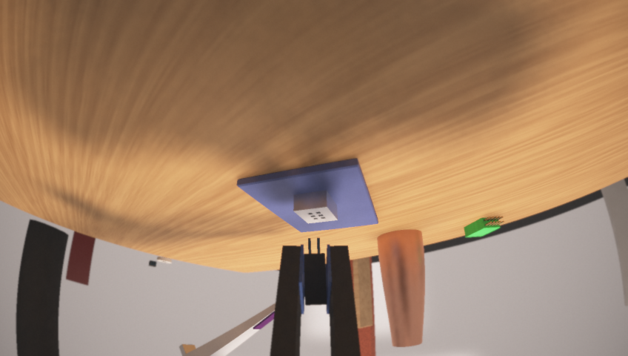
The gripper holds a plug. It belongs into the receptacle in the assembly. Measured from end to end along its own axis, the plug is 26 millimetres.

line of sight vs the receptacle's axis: 71°
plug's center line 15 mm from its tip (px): [315, 276]

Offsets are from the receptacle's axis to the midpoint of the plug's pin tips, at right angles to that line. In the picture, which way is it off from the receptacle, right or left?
left
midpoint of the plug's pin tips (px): [313, 239]
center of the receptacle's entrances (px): [316, 215]
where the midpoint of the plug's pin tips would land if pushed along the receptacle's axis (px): [313, 214]
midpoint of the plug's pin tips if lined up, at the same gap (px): [317, 240]
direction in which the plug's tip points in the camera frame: [-0.03, -0.93, 0.37]
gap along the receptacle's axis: 11 mm

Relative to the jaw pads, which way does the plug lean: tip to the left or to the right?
left

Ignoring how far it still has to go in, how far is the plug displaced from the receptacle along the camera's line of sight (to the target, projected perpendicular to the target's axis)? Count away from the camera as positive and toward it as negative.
-2 mm

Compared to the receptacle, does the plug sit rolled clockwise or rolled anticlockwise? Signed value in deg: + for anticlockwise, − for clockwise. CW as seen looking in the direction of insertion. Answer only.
-18
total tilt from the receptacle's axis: 5°
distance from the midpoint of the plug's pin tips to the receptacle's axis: 2 mm
